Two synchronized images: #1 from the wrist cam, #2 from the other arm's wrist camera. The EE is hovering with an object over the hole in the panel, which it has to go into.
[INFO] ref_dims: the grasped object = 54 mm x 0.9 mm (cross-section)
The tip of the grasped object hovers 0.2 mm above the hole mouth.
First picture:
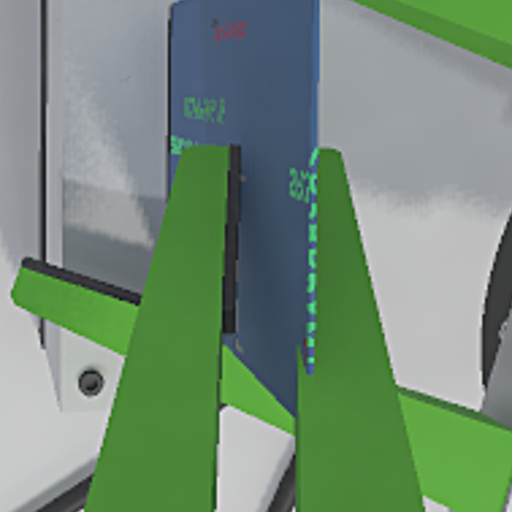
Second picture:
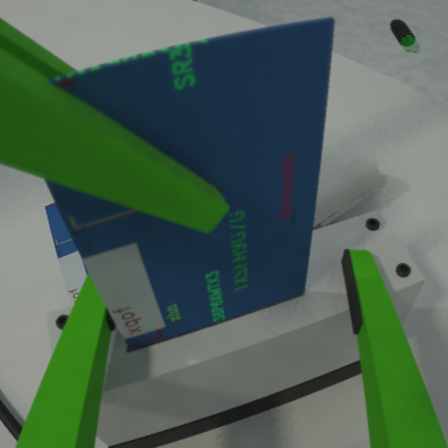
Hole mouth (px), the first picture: [172, 147]
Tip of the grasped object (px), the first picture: [172, 144]
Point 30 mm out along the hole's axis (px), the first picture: [205, 158]
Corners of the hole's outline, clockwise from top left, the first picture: [168, 5], [179, 5], [175, 287], [165, 287]
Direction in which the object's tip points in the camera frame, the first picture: [-0.29, -0.03, 0.96]
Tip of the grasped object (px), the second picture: [218, 320]
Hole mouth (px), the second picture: [216, 321]
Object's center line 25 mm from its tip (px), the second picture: [210, 271]
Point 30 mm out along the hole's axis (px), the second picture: [206, 261]
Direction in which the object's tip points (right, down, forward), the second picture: [0.03, 0.62, 0.78]
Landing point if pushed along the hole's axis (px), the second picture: [218, 320]
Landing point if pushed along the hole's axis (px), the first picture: [172, 144]
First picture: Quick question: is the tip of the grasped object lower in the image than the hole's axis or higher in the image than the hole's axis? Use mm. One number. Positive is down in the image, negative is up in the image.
-0.5
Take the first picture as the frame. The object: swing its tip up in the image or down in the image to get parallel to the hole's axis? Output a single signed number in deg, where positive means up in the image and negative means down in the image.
0
